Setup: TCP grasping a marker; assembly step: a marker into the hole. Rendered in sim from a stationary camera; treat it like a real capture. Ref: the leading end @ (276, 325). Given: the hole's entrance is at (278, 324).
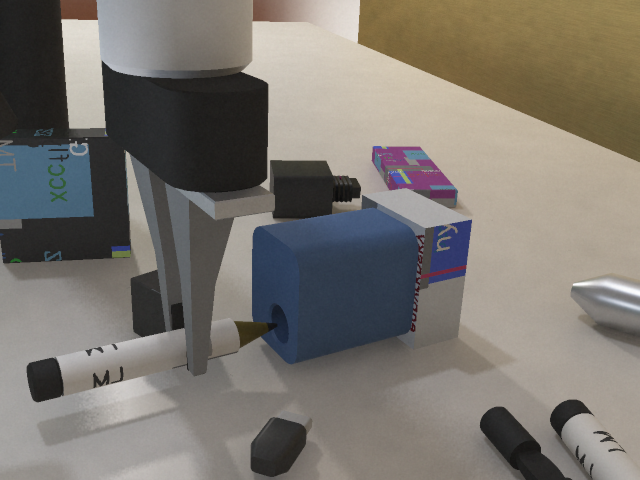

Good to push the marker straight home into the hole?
Yes. It's lined up and straight, so slide it straight in.

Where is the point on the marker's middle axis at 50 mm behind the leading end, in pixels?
(165, 351)

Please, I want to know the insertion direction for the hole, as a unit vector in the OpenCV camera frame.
[0.86, -0.16, 0.48]

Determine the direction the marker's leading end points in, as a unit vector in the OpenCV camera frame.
[0.86, -0.16, 0.48]

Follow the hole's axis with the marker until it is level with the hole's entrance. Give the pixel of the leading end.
(278, 324)
